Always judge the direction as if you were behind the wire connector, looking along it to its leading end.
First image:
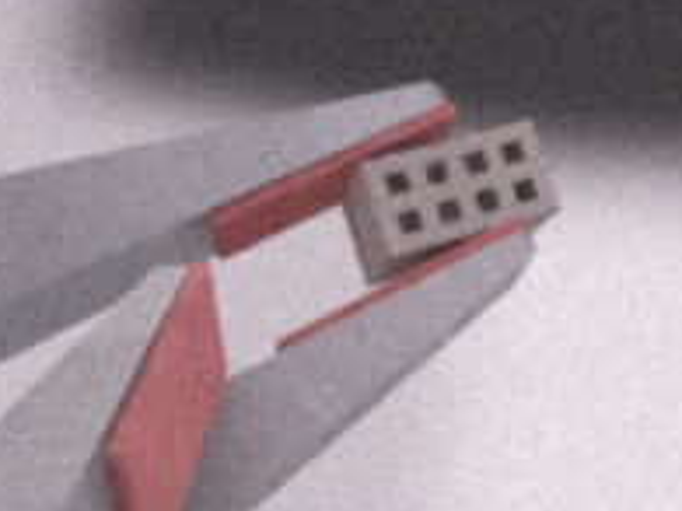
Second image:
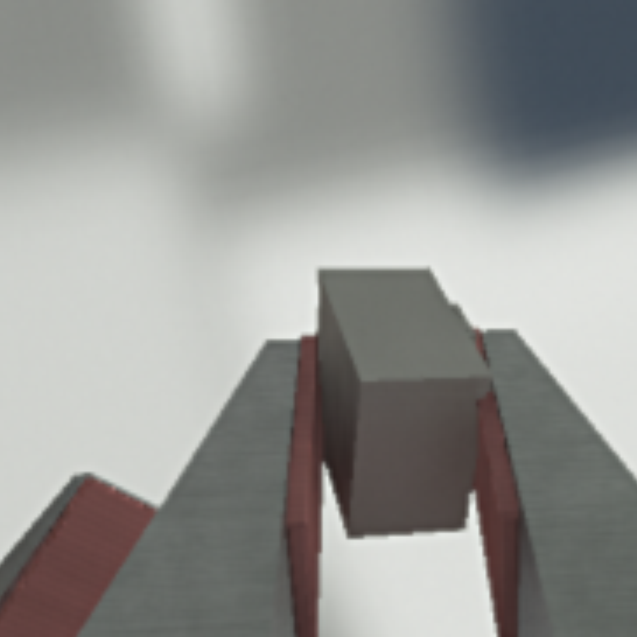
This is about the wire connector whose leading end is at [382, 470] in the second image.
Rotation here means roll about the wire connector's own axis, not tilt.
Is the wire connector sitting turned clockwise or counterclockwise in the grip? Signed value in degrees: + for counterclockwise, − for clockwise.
11.0
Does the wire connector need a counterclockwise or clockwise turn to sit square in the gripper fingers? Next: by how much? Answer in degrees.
11.0 deg clockwise
